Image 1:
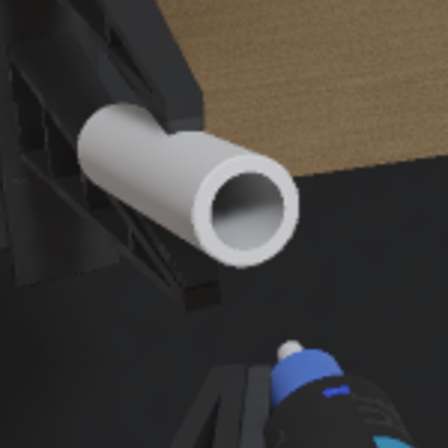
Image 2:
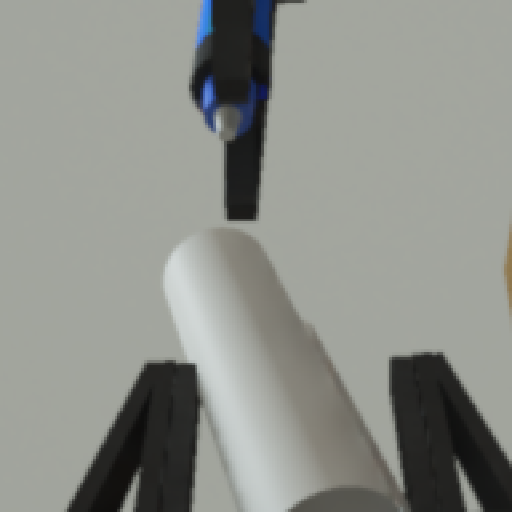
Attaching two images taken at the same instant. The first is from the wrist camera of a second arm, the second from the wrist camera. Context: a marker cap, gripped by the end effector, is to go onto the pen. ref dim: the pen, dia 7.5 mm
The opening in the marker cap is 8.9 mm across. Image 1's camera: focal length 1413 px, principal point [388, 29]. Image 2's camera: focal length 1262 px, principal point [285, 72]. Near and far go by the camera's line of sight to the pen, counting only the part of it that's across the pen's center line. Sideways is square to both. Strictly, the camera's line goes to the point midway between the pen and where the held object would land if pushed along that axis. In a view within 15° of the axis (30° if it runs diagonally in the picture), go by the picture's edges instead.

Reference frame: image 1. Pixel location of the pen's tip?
[289, 352]

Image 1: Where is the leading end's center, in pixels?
[247, 211]

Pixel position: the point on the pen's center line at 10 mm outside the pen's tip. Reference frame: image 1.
[264, 298]

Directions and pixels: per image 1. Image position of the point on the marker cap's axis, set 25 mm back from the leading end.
[177, 175]

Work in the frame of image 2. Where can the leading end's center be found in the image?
[216, 275]

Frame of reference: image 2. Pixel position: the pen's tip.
[226, 134]

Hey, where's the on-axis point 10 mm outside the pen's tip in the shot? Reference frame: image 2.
[222, 173]

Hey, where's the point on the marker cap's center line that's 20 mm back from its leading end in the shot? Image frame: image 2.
[253, 361]

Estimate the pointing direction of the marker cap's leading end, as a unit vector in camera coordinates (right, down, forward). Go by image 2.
[-0.24, -0.29, 0.93]

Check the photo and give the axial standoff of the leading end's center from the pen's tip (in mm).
28.4

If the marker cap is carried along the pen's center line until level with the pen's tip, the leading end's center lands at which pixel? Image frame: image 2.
[227, 150]

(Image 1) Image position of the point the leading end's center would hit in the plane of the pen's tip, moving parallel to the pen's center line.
[315, 347]

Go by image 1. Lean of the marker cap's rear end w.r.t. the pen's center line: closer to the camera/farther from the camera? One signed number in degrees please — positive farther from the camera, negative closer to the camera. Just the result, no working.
11

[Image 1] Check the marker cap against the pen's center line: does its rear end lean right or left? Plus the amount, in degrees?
14° left
